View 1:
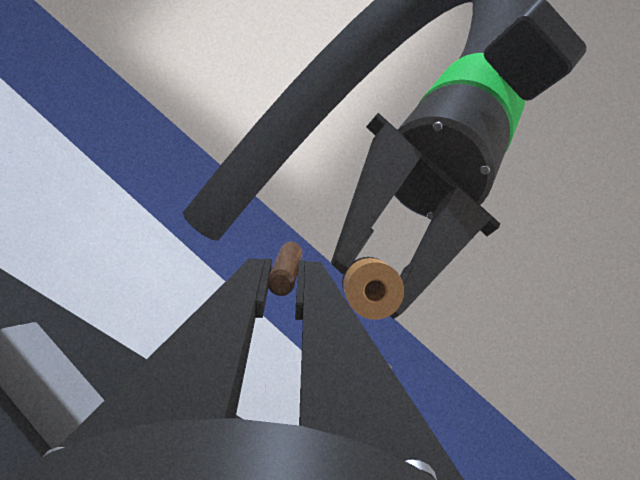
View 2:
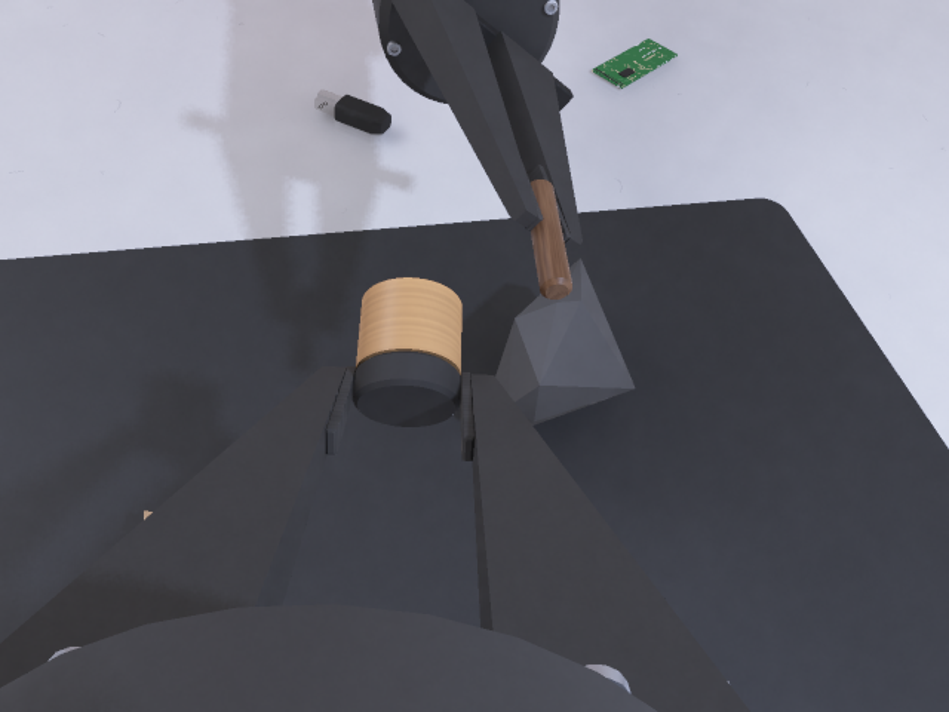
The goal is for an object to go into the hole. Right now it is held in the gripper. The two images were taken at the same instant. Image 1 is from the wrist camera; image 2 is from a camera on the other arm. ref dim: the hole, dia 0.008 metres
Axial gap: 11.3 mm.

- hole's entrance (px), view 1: [375, 291]
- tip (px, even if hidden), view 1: [291, 251]
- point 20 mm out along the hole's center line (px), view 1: [383, 300]
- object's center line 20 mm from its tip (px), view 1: [286, 267]
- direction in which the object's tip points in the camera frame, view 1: [0.03, -0.22, 0.98]
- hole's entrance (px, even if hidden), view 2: [412, 306]
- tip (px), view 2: [556, 292]
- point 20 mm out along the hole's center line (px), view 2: [416, 232]
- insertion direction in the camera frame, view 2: [-0.01, 0.87, -0.48]
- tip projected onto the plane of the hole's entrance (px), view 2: [559, 333]
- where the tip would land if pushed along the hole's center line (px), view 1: [292, 249]
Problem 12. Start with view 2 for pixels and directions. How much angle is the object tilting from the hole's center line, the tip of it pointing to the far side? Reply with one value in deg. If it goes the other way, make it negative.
-8.8
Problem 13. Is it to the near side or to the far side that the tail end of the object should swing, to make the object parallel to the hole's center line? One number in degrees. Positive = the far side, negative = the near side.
-8.8
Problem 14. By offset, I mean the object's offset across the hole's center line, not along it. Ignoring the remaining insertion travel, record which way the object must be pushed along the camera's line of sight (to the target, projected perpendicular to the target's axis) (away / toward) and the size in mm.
Toward, 12 mm
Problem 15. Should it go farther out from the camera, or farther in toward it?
Farther in toward the camera, 12 mm.
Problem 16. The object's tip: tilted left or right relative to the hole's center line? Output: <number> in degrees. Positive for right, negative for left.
4.3
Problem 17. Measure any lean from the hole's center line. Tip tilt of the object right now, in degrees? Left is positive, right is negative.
-4.3°
